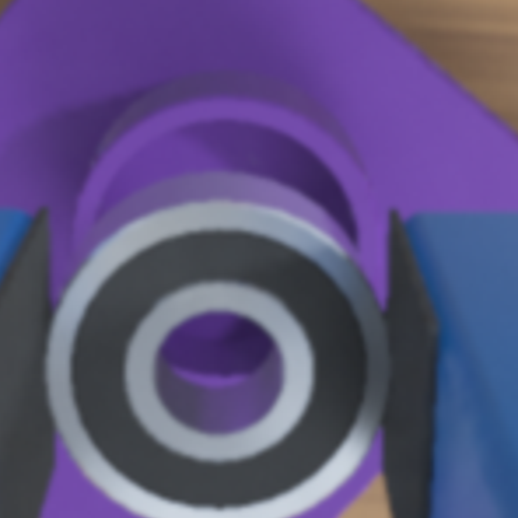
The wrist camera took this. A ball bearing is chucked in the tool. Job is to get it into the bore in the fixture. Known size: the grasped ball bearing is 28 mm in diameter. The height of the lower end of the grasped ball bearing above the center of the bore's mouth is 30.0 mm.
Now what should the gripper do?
Tilt the ball bearing's tail end 2° left, pivoting on its leading end. Move the ball bearing 1.4 mm away from the camera. Then slide it straight in.
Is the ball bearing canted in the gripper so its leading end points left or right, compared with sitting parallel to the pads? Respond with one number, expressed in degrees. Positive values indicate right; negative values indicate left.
-2
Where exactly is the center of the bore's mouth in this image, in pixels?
(225, 251)
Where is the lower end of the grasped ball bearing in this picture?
(215, 328)
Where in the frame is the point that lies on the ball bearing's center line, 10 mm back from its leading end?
(218, 364)
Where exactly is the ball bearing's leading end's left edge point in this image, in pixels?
(55, 319)
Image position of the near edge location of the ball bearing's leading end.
(226, 172)
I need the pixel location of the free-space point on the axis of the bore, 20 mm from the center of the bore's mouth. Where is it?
(221, 309)
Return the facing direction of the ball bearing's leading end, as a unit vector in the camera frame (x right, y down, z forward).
[-0.04, -0.13, 0.99]
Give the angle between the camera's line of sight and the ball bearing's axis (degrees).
17°
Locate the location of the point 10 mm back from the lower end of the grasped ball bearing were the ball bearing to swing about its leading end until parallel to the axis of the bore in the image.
(213, 367)
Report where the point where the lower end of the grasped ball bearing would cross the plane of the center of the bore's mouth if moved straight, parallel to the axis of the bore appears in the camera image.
(222, 238)
